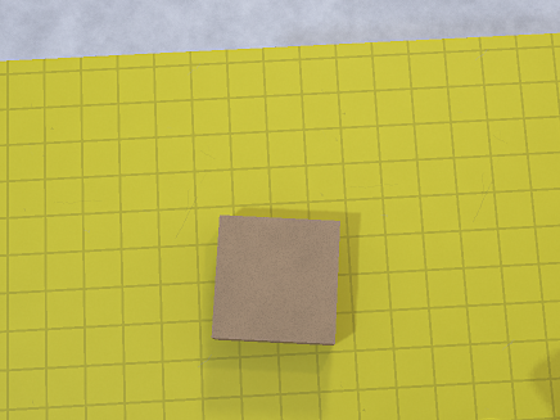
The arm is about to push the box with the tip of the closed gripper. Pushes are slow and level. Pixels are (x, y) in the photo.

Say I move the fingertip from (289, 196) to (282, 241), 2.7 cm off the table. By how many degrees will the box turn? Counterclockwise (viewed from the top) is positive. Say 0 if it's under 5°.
0
